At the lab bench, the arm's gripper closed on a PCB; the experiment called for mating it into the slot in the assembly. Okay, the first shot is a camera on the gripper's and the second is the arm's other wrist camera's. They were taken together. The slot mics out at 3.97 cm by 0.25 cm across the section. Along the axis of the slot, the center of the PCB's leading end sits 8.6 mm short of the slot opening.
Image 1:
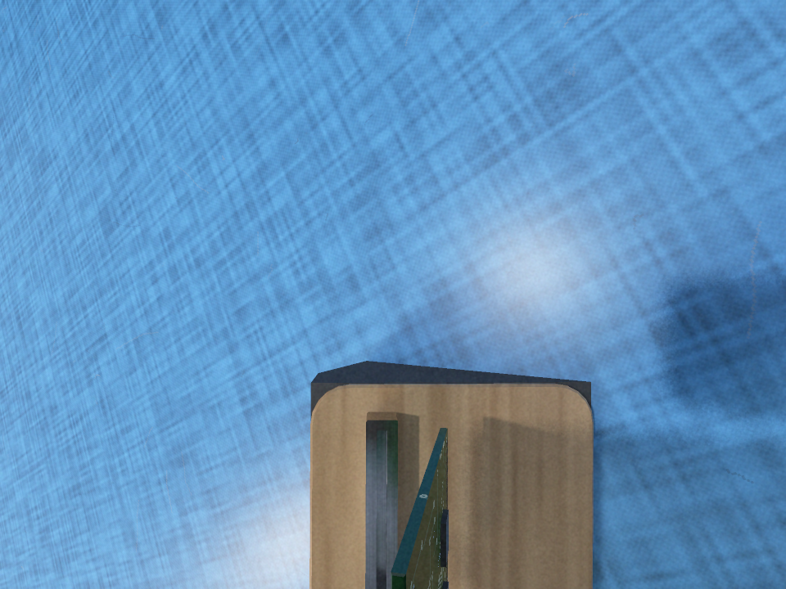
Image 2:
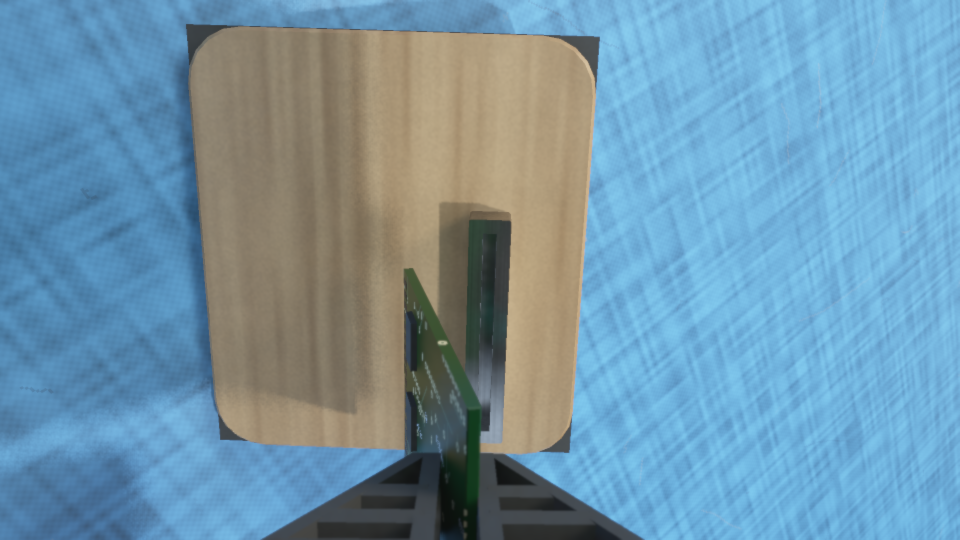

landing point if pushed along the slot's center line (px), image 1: (438, 497)
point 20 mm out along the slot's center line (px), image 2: (484, 384)
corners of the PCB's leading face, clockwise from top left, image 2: (403, 268), (412, 268), (413, 467), (404, 468)

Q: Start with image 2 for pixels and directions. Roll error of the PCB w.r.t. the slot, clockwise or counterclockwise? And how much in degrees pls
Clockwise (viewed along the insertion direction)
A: 0°

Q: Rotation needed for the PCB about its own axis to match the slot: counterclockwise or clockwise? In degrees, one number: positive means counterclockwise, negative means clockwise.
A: 0
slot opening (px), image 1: (381, 513)
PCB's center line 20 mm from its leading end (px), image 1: (433, 575)
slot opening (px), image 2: (486, 336)
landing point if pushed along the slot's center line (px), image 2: (413, 352)

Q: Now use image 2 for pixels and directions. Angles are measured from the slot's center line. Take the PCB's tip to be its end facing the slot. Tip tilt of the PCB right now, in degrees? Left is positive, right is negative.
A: +15°

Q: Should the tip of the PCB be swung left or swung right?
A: It should be swung right.
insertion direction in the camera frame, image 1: [-0.04, 0.00, 1.00]

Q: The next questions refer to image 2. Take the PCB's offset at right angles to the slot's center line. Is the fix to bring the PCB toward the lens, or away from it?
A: Toward the lens, 5 mm.
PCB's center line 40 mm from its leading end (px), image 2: (453, 508)
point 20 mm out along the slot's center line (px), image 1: (382, 568)
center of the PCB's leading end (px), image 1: (444, 516)
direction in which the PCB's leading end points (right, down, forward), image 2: [-0.23, -0.29, 0.93]
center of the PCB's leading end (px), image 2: (408, 372)

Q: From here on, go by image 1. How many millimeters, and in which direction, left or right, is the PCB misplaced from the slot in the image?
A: 14 mm, right

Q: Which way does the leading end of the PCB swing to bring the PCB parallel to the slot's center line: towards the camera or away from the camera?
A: towards

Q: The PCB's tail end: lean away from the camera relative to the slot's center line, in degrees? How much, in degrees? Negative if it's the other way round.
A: -3
